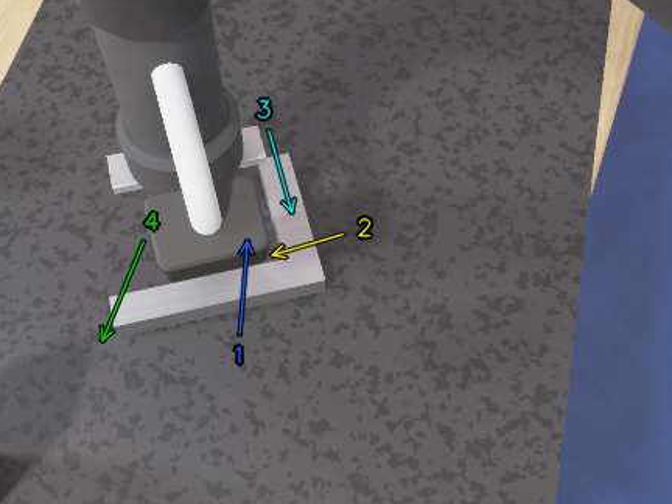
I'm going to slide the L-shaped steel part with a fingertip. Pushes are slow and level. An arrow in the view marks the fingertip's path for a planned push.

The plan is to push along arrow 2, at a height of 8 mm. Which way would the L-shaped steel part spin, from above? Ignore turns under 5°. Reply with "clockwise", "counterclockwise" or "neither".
neither
